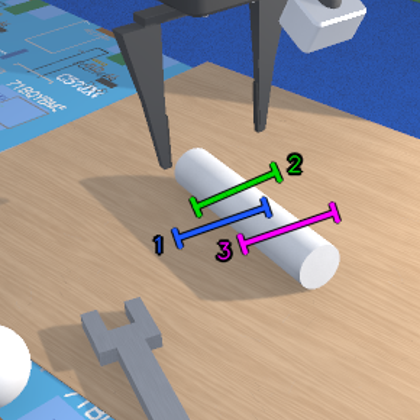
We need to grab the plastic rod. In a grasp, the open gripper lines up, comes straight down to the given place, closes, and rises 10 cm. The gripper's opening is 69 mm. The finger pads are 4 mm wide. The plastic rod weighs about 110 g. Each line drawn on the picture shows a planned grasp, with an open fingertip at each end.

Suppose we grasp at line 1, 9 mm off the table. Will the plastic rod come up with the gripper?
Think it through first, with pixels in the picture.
Open fingertips: (177, 238) and (266, 207)
Way in: clear.
The fingers overlap it by 22 mm from their tips.
Width at the pads: 31 mm
Once gripped, the pads press on it about 5° from head-on.
Weight: about 110 g
Center of mass: (251, 213), 10 mm horizontally from the middle of where it's gripped
The pads can hold that.
Answer: Yes.
